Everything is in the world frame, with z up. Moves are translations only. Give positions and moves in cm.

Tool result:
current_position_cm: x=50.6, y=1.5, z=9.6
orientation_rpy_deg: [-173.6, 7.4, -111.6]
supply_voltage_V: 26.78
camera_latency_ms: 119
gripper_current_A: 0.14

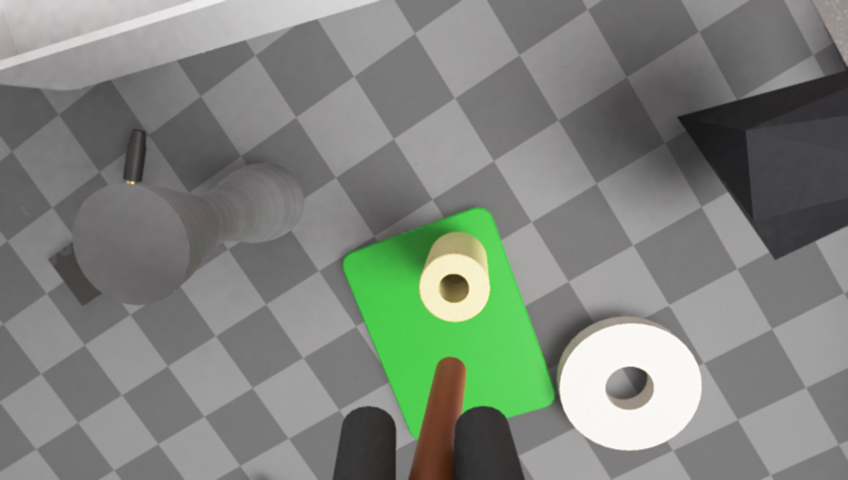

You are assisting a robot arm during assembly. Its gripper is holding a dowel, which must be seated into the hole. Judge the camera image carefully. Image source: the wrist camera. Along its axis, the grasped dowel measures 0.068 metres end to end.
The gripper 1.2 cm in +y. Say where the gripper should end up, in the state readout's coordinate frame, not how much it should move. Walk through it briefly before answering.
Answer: Now at x=50.6, y=1.5, z=9.6
Move by x=0.0, y=1.2, z=0.0
x: 50.6 + 0.0 = 50.6
y: 1.5 + 1.2 = 2.7
z: 9.6 + 0.0 = 9.6
Answer: x=50.6, y=2.7, z=9.6
